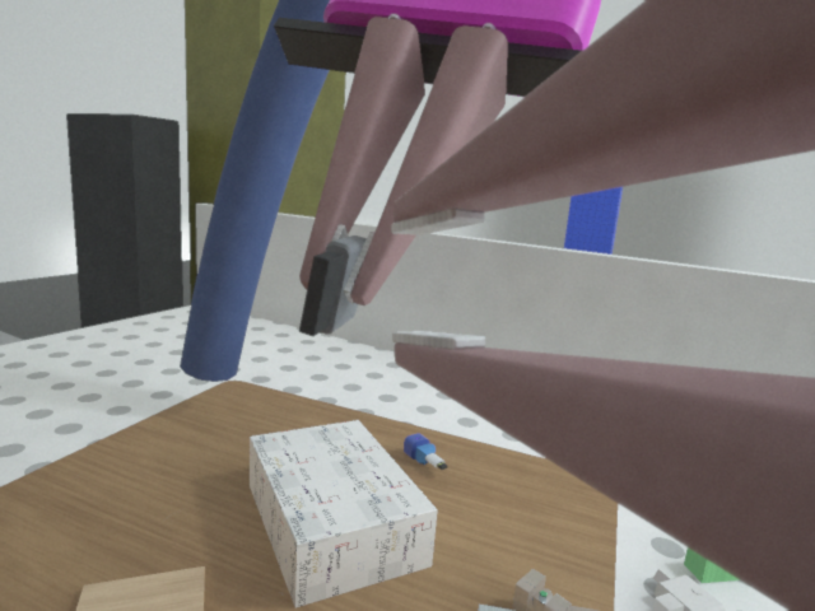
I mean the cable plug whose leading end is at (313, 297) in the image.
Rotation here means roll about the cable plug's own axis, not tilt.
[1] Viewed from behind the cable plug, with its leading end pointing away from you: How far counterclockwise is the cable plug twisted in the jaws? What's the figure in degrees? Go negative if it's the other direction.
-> 4
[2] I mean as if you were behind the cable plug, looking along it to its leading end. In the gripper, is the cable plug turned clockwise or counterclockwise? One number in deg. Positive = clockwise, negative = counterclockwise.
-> -4
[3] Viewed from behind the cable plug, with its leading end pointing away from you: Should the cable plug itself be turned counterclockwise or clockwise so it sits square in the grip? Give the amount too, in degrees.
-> 4° clockwise
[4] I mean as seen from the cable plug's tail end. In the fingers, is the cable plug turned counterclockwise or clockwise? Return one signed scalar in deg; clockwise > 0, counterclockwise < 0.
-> -4
